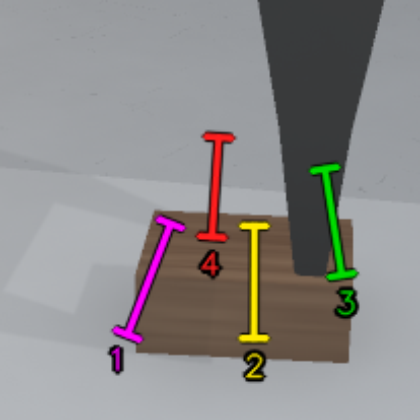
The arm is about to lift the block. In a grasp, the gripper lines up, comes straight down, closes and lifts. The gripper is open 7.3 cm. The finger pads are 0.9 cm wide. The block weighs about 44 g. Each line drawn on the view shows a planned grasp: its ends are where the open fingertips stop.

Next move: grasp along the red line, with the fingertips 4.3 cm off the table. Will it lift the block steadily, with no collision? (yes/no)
no
